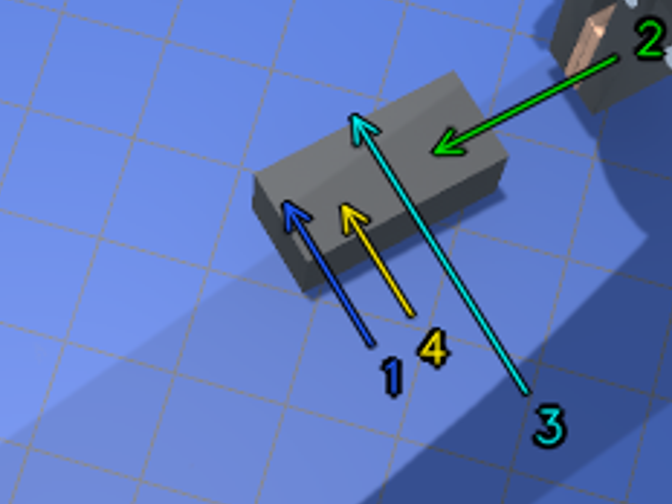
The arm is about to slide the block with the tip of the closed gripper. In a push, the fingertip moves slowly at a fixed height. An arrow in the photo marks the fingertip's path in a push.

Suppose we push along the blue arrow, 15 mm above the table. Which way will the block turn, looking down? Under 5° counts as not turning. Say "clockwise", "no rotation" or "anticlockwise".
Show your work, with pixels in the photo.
The push goes from (371, 344) to (286, 204).
In the photo, it goes mostly up.
The center of mass is at (377, 182). Projected to the push's height, it's at (379, 174).
The push's line passes left of the center of mass.
Pushing up, left of the center of mass, turns it clockwise.
Answer: clockwise
